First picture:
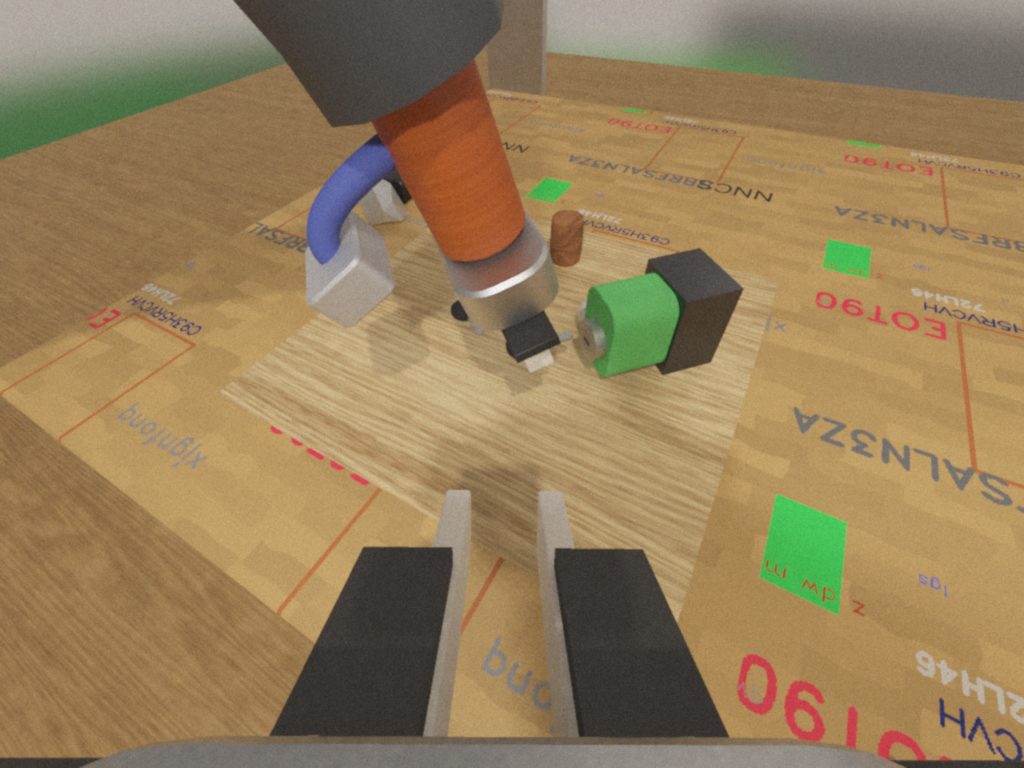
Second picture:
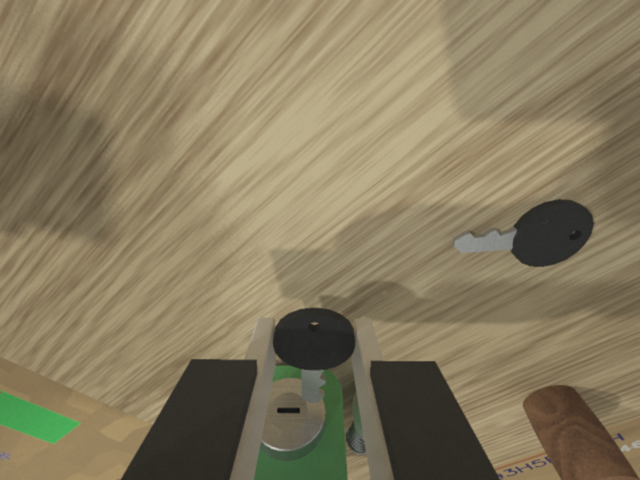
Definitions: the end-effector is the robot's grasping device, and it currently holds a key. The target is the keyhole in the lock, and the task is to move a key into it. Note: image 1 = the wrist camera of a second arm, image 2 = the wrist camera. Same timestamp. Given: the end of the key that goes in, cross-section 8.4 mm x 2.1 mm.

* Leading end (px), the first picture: [571, 334]
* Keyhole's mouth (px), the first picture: [586, 341]
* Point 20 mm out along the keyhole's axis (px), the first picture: [557, 348]
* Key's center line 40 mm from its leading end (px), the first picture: [514, 347]
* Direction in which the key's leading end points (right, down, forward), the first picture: [0.96, -0.24, 0.17]
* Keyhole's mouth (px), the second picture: [288, 410]
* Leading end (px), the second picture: [313, 400]
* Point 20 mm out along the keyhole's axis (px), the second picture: [286, 378]
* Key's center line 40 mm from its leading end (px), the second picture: [314, 324]
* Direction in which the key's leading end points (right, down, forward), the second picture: [-0.02, 0.84, 0.54]
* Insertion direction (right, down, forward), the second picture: [-0.02, 0.84, 0.54]
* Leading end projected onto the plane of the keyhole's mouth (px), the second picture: [313, 410]
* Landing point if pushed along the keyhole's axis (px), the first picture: [580, 332]
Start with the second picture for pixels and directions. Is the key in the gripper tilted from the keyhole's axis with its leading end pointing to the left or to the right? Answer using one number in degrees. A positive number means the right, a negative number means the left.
0
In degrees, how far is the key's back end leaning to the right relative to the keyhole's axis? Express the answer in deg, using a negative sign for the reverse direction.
0
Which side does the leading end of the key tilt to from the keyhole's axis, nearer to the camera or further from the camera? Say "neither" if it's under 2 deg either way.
neither
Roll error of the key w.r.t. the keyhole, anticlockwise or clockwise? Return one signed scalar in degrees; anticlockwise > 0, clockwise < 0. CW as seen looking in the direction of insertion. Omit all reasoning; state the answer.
0
